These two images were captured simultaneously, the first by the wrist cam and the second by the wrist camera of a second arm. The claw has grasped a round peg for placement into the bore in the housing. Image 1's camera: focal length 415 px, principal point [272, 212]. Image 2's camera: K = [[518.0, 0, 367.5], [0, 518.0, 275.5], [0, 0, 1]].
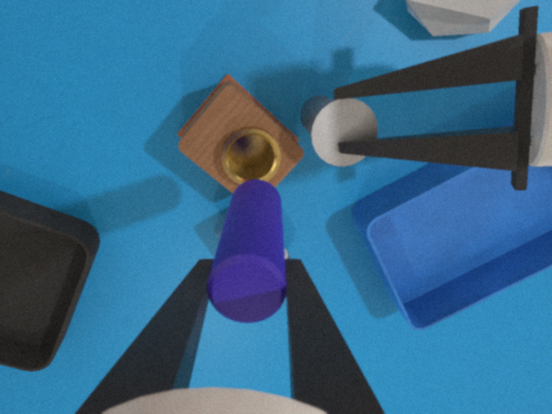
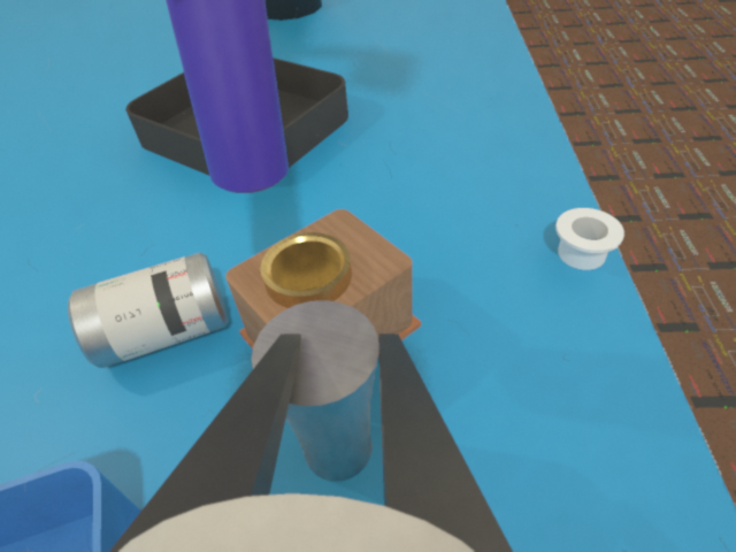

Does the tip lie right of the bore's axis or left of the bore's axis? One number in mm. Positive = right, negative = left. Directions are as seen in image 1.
-4.1
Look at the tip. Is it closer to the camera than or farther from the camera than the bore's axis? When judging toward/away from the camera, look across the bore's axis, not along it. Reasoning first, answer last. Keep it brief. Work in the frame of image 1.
Image 1: tip at [256, 202], bore at [251, 158]
Image 2: tip at [250, 176], bore at [305, 262]
Let g be the gap along the axis, d the offset away from image 1's camera, and s the offset to the right in image 1
s ≈ -4.1 mm
In image 1 it looks 24.4 mm out along the axis: 0.26 g + 0.97 d + 0.03 s = 24.4
In image 2 it looks 35.2 mm out along the axis: 0.72 g + 0.09 d - 0.69 s = 35.2
Solving: g = 43.2 mm, d = 13.7 mm
Answer: farther
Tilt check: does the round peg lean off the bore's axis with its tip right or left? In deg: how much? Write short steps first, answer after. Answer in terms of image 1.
Tip at [256, 202]
50 mm back along its center line: [252, 239]
If it were straight, that would be at [265, 241]
The difference has a component of 12.8 px left
At about 2.22 px/mm, that's 12.8 / 2.22 = 5.8 mm
Its rear end leans asin(5.8 / 50) = 7° that way, so its tip points right
Answer: right, 7°
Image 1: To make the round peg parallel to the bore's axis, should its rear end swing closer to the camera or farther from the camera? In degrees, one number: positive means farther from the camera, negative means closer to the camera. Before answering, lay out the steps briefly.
Tip at [256, 202]
50 mm back along its center line: [252, 239]
If it were straight, that would be at [265, 241]
The difference has a component of 4.3 px closer to the camera
At about 1.99 px/mm, that's 4.3 / 1.99 = 2.2 mm
Its rear end leans asin(2.2 / 50) = 3° that way, so its tip points farther from the camera
Answer: 3
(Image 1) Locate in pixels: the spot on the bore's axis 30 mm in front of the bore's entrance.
[255, 171]
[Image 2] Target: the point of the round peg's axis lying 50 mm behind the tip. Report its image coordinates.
[222, 31]
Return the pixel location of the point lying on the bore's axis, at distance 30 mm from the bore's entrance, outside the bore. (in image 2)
[293, 207]
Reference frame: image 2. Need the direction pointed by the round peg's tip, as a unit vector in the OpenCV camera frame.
[0.03, 0.77, 0.64]
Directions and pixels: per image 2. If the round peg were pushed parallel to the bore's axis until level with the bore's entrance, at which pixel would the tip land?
[273, 259]
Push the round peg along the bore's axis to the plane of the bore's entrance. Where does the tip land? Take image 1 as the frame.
[250, 179]
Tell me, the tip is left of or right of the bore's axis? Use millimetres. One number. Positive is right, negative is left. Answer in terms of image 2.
-12.9
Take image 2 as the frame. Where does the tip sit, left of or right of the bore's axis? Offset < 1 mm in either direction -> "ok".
left
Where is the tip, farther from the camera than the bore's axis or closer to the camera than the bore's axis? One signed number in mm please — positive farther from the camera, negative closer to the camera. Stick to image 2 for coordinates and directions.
6.4
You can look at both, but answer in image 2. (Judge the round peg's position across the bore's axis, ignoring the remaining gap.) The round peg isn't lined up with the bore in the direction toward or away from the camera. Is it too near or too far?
Too far
